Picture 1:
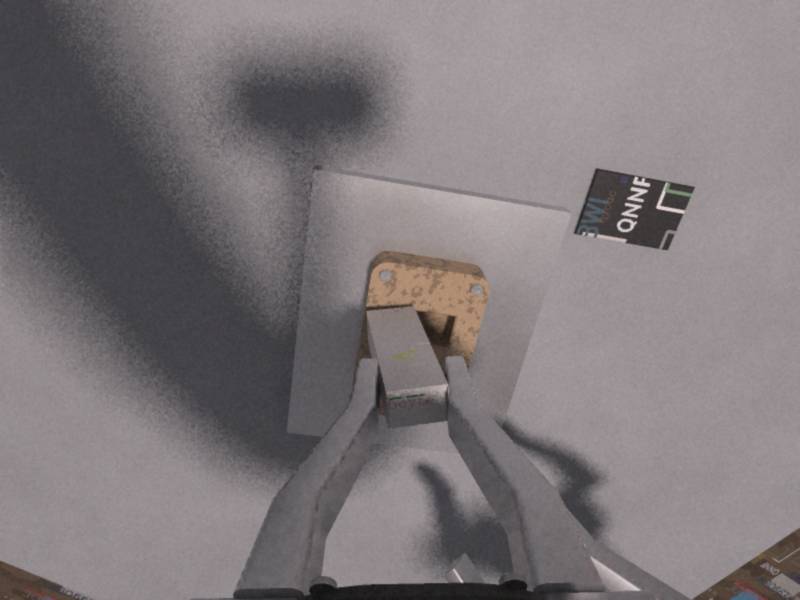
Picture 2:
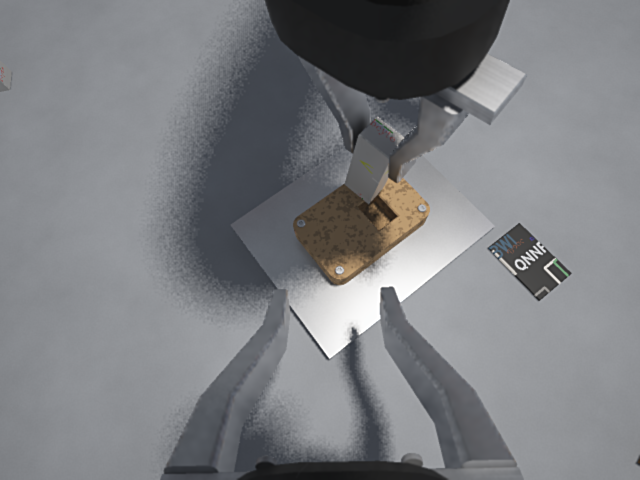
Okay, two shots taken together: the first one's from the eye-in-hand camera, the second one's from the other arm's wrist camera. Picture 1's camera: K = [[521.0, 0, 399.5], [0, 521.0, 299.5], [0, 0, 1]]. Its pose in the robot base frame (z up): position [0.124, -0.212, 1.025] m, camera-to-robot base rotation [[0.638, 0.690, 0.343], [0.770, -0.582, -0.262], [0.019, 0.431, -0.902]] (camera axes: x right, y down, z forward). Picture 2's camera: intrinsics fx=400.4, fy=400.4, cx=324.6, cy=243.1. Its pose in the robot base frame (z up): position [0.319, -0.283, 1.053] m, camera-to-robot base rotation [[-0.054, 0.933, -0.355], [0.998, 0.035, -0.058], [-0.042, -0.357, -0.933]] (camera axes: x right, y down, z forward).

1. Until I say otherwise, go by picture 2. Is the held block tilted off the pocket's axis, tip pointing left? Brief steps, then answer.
Tip at [363, 186]
50 mm back along its center line: [380, 144]
If it were straight, that would be at [368, 136]
The difference has a component of 13.3 px right
At about 2.07 px/mm, that's 13.3 / 2.07 = 6.4 mm
Its tail end leans asin(6.4 / 50) = 7° that way, so its tip points left
Answer: yes
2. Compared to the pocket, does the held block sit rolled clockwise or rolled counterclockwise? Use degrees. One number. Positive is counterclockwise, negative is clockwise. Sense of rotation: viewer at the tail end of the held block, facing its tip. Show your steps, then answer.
Across its tip, its midline runs from [352, 177] to [375, 196]
Matched to the pocket, that would run from [354, 175] to [372, 197]
So it's rolled about 12° counterclockwise
Answer: +12
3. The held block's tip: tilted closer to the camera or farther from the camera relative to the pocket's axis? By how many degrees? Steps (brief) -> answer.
If it were straight, the held block would be seen about 29° from end-on
It's seen about 26° from end-on
Its tail end leans 29 - 26 = 3° closer to the camera, so its tip points farther from the camera
Answer: farther, 3 degrees
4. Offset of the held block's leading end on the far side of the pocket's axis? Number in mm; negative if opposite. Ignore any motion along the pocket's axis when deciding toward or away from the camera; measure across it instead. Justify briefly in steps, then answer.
Picture 2: tip at [363, 186], pocket at [377, 210]
Picture 1: tip at [390, 323], pocket at [428, 329]
Let g be the gap along the axis, d the offset away from picture 2's camera, and s the offset to the right in picture 2
s ≈ -10.3 mm
In picture 2 it looks 12.9 mm out along the axis: 0.44 g + 0.9 d + 0.04 s = 12.9
In picture 1 it looks -4.6 mm out along the axis: 0.49 g - 0.79 d - 0.37 s = -4.6
Solving: g = 3.7 mm, d = 13.0 mm
Answer: +13.0
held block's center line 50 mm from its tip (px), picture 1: [413, 395]
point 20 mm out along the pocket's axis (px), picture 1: [432, 354]
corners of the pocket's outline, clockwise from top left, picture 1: [408, 310], [456, 317], [448, 348], [401, 341]
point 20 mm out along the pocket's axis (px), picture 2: [380, 195]
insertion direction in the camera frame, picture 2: [0.04, 0.36, 0.93]
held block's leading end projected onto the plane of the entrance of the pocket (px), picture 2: [363, 189]
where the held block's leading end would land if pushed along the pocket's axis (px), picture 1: [390, 318]
